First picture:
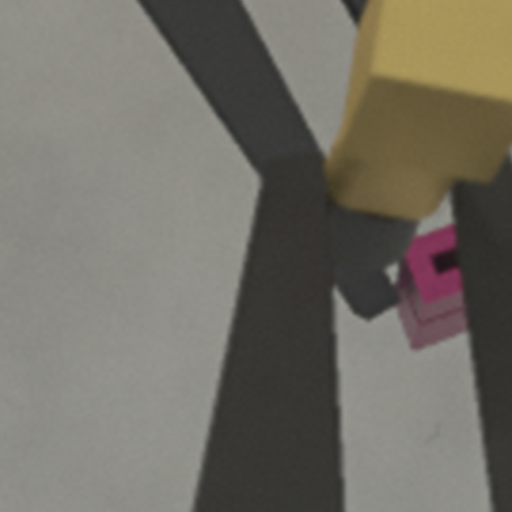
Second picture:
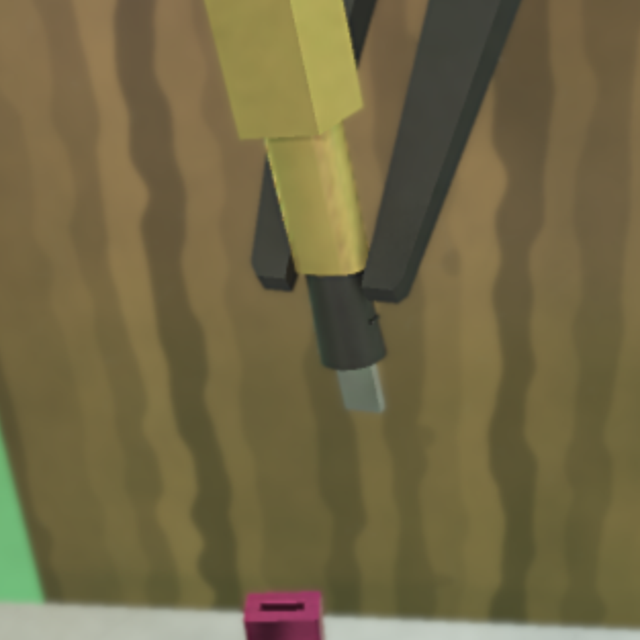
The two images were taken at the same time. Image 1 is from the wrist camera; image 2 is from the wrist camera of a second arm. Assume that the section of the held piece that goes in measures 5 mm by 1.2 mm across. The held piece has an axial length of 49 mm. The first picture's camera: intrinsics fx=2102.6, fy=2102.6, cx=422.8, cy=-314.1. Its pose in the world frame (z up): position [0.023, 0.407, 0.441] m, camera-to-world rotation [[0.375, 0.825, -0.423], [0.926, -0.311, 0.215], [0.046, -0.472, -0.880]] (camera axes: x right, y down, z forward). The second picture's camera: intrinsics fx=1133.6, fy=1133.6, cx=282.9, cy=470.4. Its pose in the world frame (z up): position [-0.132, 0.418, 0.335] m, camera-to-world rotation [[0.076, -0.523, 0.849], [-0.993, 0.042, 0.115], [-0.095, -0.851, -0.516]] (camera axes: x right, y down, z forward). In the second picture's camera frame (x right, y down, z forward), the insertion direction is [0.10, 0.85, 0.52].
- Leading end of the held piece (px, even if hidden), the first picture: (347, 251)
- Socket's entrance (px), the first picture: (462, 254)
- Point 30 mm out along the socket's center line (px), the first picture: (488, 166)
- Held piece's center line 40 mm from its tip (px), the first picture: (437, 76)
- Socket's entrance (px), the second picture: (282, 606)
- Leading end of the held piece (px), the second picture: (365, 409)
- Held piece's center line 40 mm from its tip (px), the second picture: (288, 67)
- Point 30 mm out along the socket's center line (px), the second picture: (255, 405)
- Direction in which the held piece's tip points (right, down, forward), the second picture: [0.23, 0.84, 0.49]
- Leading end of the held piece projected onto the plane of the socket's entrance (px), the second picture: (379, 594)
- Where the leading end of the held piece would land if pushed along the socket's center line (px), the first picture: (341, 323)
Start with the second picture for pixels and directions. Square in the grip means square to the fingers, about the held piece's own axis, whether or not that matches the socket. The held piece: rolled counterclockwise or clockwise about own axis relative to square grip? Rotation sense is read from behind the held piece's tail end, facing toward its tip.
Clockwise
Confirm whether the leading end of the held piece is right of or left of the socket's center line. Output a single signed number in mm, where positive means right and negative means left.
+13
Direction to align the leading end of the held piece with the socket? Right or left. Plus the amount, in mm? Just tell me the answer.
Left, 13 mm
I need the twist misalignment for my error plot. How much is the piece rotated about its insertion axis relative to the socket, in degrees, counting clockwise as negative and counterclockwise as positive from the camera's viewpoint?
-30°
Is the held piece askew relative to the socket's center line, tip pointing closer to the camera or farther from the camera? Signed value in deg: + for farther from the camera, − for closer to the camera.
-1
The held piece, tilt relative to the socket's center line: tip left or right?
Right
